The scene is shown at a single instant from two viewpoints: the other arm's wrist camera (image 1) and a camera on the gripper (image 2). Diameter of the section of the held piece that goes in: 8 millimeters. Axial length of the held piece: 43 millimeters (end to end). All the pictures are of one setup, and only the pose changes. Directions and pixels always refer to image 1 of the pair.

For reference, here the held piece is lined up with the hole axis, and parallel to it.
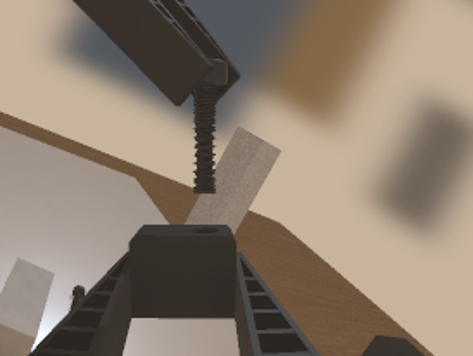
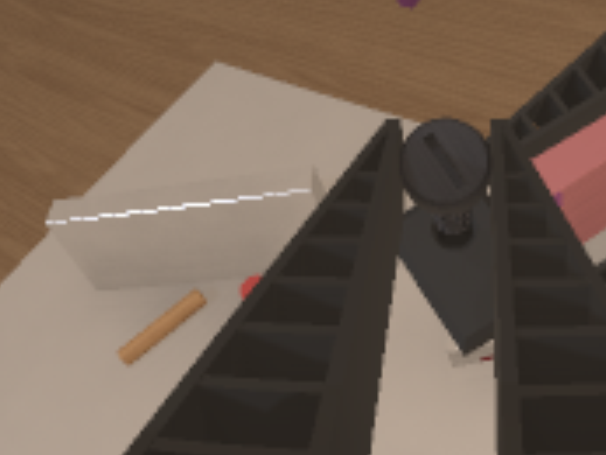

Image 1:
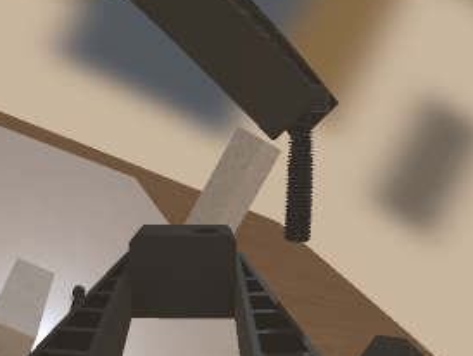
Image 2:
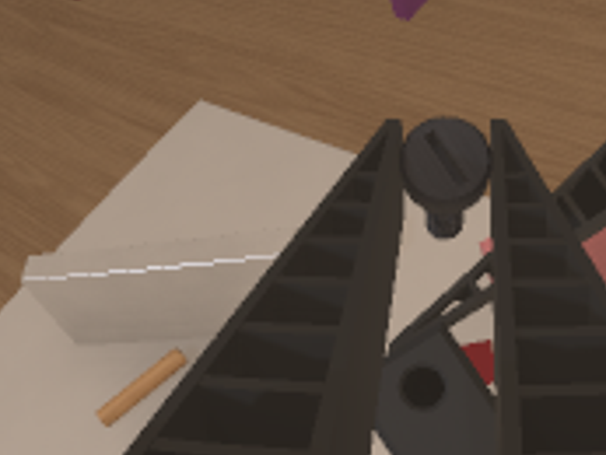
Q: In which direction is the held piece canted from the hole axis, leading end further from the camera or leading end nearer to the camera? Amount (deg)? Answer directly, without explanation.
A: Further, 3.3°

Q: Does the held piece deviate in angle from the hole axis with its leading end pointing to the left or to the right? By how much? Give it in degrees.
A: Left, 0.7°

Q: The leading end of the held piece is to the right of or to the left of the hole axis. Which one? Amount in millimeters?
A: Right, 28.8 mm

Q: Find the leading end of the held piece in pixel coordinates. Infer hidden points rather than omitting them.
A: (297, 239)

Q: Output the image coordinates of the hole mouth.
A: (204, 230)

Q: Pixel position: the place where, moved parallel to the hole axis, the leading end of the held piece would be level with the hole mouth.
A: (296, 243)

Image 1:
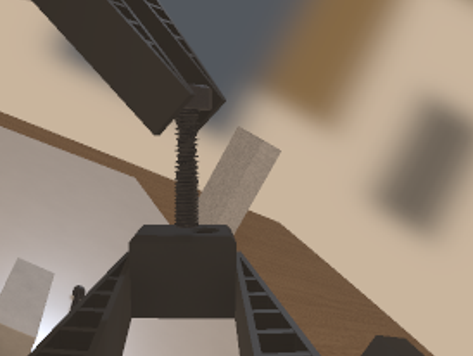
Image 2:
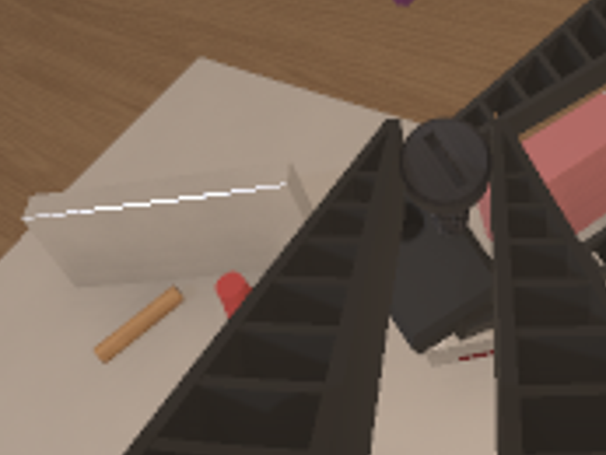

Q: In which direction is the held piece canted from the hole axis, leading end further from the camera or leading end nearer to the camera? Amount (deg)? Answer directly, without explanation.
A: Further, 1.1°

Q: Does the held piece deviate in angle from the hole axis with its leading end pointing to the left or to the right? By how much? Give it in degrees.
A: Left, 0.2°

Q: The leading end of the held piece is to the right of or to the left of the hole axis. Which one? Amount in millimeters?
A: Left, 5.8 mm

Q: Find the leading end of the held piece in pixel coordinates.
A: (186, 225)

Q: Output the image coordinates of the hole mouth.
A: (204, 230)

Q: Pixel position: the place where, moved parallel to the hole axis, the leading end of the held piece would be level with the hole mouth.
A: (186, 235)
